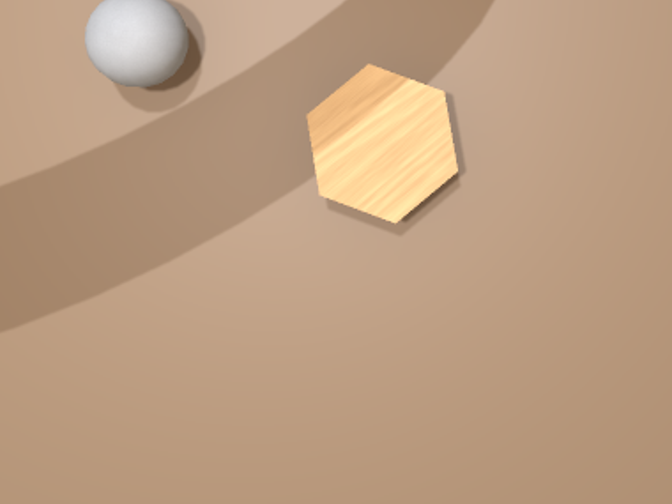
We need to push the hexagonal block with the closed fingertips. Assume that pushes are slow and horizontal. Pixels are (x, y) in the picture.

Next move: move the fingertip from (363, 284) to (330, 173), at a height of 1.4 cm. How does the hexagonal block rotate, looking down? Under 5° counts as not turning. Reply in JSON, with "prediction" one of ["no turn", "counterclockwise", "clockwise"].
{"prediction": "clockwise"}
